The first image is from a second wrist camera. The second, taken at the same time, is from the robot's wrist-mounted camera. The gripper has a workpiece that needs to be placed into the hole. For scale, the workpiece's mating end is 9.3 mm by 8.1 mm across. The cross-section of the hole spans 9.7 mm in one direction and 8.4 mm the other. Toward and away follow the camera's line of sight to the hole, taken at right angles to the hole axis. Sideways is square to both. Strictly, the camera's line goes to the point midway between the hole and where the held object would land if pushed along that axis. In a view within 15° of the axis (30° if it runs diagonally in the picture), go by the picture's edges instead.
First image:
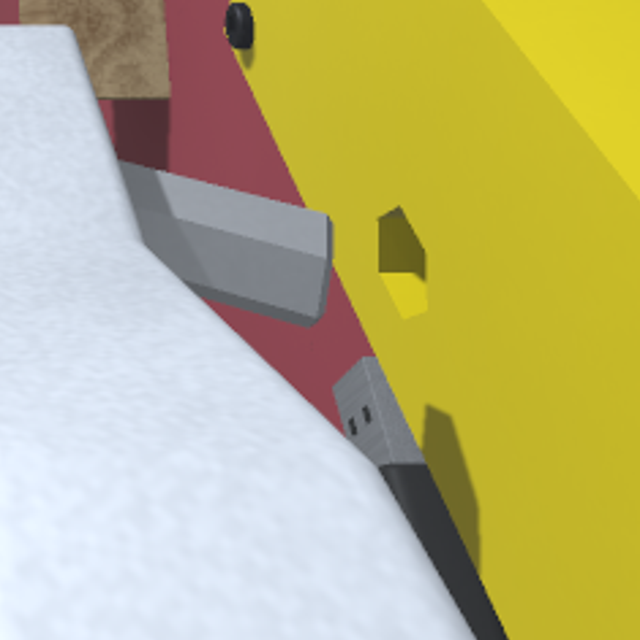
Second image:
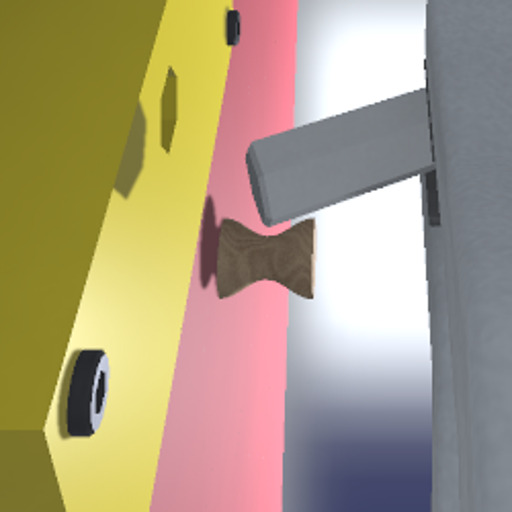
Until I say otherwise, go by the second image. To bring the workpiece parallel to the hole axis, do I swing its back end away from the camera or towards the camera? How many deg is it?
towards, 14°
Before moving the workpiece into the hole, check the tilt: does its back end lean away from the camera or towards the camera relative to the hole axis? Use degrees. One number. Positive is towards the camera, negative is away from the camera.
-14
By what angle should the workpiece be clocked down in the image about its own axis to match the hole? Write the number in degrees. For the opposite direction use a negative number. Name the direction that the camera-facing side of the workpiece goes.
0
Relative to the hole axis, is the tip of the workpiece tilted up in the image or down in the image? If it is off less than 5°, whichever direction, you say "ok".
down
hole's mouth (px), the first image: (401, 262)
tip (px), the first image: (325, 273)
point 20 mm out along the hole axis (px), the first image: (169, 262)
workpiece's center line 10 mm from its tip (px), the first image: (195, 237)
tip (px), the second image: (254, 186)
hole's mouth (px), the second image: (169, 109)
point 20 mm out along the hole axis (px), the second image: (351, 109)
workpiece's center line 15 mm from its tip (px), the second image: (384, 143)
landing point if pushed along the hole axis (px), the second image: (164, 186)
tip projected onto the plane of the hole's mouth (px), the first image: (446, 273)
